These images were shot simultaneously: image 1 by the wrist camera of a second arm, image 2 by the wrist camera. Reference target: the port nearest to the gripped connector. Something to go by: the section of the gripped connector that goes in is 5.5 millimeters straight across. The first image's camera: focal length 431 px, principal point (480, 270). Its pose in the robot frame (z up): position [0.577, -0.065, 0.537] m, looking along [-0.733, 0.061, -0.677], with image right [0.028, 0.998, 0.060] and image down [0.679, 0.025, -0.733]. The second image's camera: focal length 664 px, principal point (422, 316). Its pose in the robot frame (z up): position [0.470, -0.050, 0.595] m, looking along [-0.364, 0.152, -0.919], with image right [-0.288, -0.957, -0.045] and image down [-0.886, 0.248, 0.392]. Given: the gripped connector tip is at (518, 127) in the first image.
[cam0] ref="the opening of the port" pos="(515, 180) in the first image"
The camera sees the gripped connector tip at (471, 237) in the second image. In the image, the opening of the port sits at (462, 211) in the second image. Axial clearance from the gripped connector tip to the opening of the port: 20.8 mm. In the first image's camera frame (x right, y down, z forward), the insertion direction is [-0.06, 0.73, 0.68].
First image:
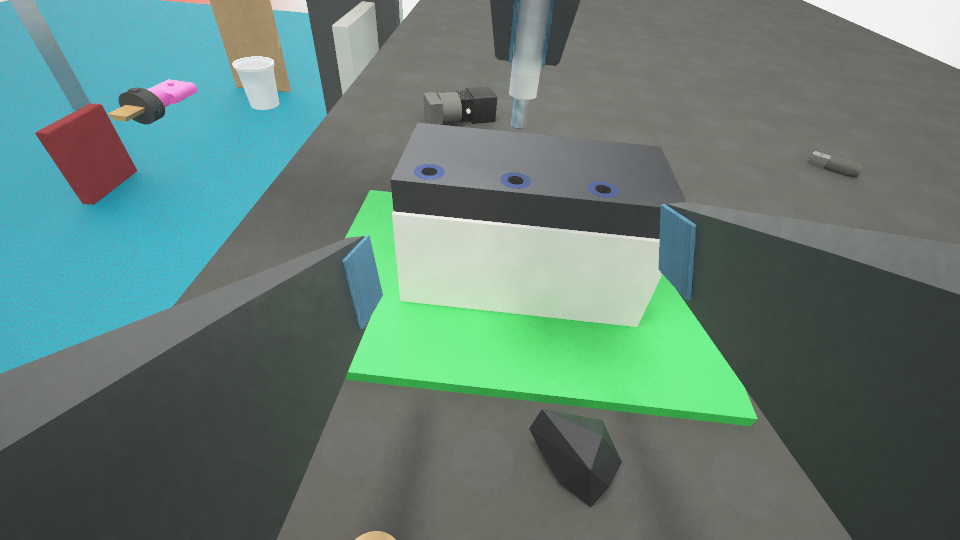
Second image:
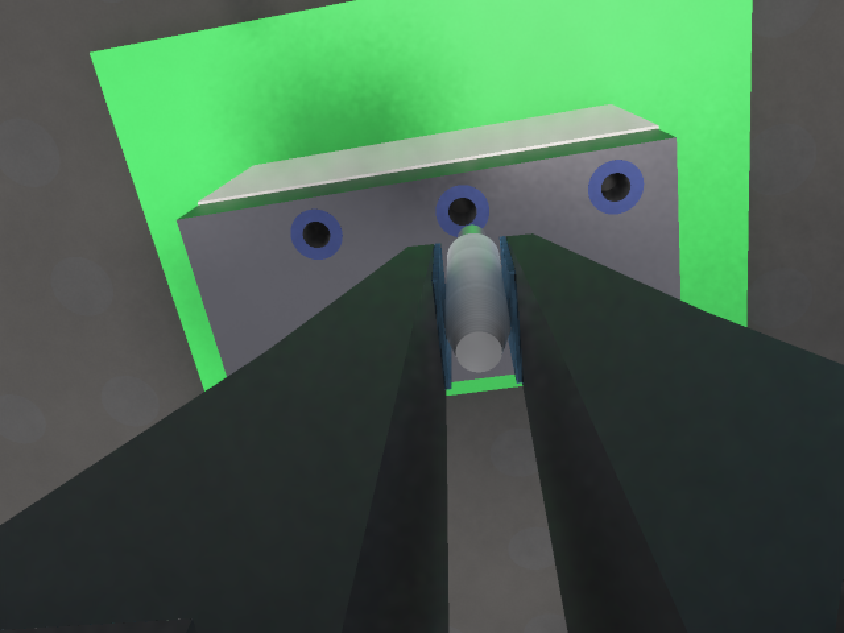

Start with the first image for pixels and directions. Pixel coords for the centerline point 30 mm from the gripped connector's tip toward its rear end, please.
(531, 30)

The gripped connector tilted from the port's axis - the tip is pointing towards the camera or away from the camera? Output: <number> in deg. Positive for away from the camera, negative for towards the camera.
-2

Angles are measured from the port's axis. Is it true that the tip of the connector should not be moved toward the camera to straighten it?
Yes

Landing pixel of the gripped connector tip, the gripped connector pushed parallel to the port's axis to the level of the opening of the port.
(511, 179)

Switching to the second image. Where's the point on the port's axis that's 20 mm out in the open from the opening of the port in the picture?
(463, 237)

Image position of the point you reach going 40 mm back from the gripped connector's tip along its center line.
(477, 333)

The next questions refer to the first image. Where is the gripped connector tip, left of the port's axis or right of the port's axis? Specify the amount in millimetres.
left, 2 mm

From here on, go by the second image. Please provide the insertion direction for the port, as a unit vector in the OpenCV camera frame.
[0.04, -0.39, 0.92]

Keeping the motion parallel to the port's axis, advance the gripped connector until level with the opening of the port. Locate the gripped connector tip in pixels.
(469, 210)

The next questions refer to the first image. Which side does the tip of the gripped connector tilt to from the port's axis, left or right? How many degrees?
left, 1°

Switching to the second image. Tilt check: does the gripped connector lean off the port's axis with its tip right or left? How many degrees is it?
0°

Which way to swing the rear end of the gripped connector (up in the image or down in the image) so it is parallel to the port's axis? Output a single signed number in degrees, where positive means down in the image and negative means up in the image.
-2

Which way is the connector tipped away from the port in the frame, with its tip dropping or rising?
rising
